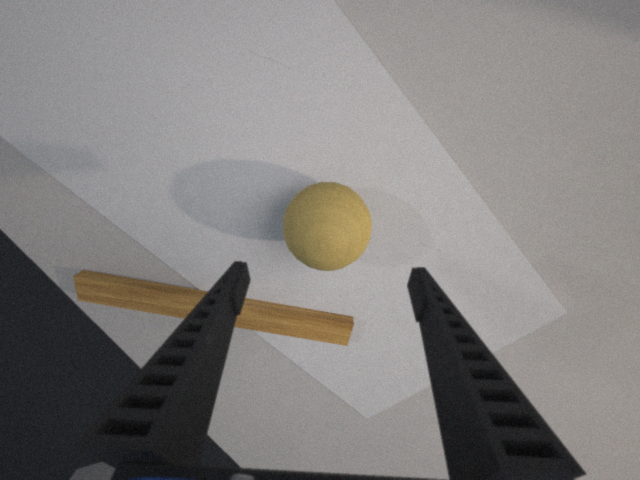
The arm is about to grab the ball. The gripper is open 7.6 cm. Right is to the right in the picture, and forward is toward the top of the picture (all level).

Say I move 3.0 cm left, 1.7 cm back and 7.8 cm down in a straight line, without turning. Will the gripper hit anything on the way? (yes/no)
yes
